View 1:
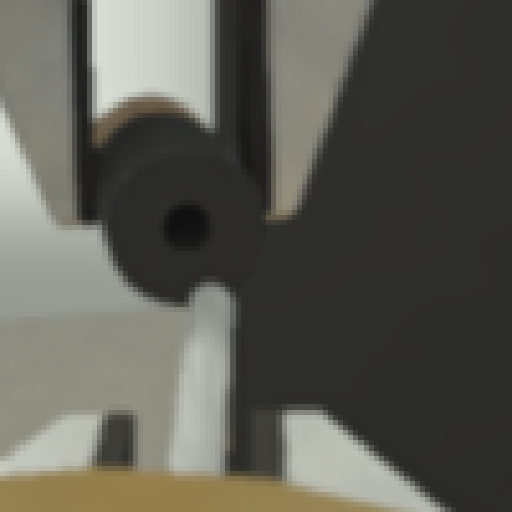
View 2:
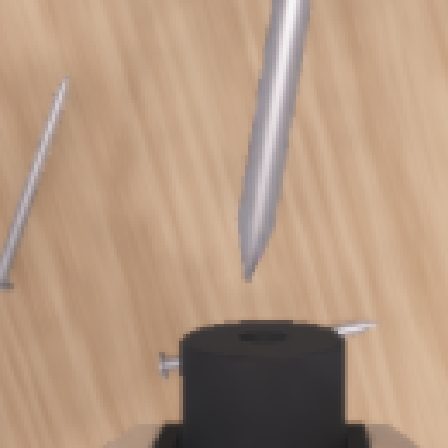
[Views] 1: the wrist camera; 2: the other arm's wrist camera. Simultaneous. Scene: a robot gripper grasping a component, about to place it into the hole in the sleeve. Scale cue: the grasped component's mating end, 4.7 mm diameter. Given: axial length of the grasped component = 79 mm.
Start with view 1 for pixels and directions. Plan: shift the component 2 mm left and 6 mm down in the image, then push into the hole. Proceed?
Not yet. That move goes the wrong way. Swing the component's rear end 9.3° right, pivoting on its tip. Move the component 2 mm left and 6 mm up in the image. Then push it straight in.
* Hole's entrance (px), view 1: (186, 227)
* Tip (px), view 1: (212, 286)
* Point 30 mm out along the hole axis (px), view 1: (224, 291)
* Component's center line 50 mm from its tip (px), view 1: (198, 455)
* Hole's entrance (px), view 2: (263, 336)
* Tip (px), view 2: (247, 281)
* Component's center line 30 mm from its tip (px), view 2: (287, 31)
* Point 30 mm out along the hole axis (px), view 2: (261, 73)
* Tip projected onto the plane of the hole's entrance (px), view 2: (247, 326)
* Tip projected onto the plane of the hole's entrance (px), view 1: (206, 275)
